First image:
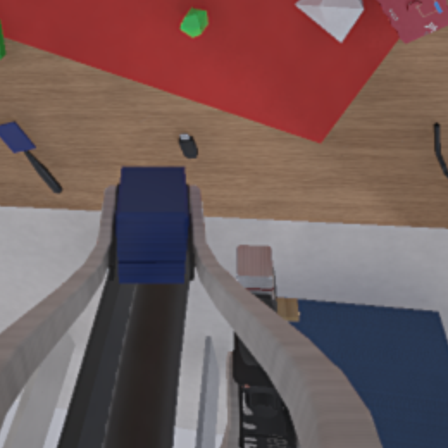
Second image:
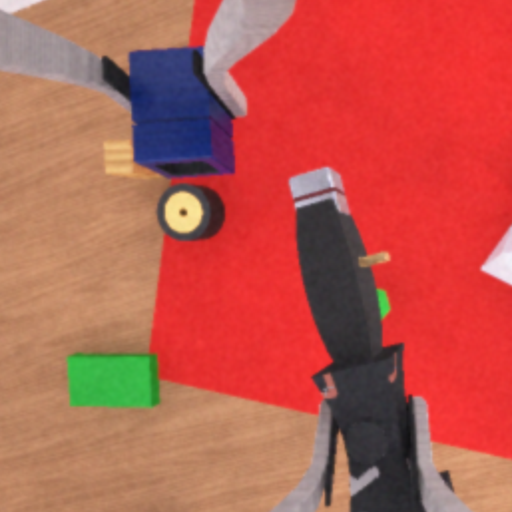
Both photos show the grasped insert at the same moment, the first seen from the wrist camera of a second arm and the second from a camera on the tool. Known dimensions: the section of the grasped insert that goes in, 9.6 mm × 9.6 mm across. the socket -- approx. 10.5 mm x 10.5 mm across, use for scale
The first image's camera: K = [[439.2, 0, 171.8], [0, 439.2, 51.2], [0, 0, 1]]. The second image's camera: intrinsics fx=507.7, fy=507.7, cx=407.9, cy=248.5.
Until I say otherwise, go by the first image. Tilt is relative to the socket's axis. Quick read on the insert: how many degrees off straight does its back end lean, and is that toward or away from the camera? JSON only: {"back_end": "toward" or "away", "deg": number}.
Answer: {"back_end": "away", "deg": 1.7}

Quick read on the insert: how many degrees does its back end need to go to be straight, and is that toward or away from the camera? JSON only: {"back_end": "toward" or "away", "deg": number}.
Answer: {"back_end": "toward", "deg": 1.7}

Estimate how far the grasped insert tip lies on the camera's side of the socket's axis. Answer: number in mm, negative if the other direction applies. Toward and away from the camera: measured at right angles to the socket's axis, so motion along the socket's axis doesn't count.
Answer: -5.8

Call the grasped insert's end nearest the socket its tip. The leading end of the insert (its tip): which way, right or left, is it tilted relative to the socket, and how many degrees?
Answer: Left, 9.7°

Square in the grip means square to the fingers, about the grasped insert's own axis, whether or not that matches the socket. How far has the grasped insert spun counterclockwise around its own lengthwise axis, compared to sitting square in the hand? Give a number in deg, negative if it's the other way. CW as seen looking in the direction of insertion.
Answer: +11.5

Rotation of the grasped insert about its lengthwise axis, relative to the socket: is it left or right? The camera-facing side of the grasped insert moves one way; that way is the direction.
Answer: Left

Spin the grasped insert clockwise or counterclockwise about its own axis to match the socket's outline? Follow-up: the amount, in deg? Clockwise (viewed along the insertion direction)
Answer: Clockwise, 9.8°

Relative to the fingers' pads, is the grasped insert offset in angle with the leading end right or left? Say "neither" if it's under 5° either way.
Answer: Left
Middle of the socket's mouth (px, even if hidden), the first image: (151, 255)
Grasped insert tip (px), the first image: (254, 260)
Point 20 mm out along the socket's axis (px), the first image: (151, 301)
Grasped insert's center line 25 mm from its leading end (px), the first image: (258, 314)
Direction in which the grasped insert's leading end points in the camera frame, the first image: [-0.14, -0.86, -0.48]
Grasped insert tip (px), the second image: (314, 176)
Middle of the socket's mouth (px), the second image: (188, 169)
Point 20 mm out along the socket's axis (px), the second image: (193, 259)
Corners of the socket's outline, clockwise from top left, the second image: (152, 165), (203, 161), (220, 172), (174, 176)
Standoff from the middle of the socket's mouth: 3.5 mm
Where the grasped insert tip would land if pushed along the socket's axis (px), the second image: (313, 160)
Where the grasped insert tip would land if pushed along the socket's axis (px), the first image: (255, 251)
